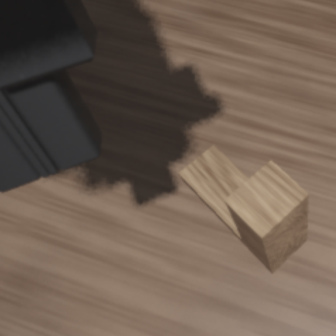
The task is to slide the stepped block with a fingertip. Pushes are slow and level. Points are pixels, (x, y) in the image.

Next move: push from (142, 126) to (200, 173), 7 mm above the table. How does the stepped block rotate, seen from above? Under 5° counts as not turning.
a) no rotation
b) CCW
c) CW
a

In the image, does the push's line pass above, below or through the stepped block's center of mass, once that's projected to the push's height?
Through it

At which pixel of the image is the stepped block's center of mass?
(258, 213)

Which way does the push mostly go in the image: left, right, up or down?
right
